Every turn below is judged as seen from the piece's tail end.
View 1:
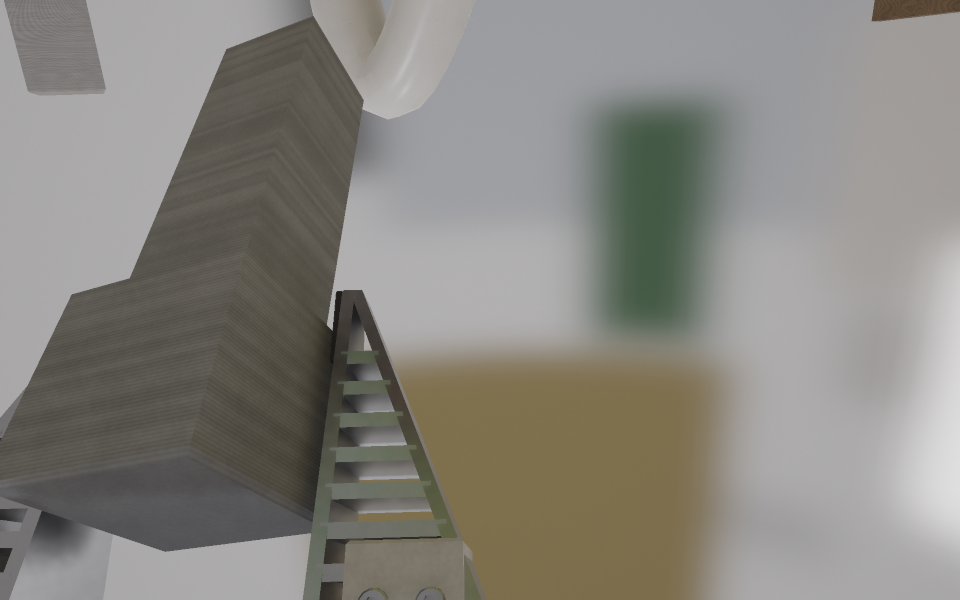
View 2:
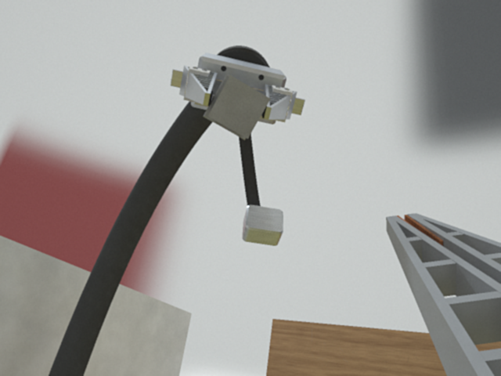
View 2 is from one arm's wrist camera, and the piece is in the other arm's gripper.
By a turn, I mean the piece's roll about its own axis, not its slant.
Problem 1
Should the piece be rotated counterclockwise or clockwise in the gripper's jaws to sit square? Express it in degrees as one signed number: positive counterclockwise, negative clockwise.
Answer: -17

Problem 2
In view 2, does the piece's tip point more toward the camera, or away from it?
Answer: toward

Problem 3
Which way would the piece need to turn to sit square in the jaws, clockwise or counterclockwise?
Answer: clockwise
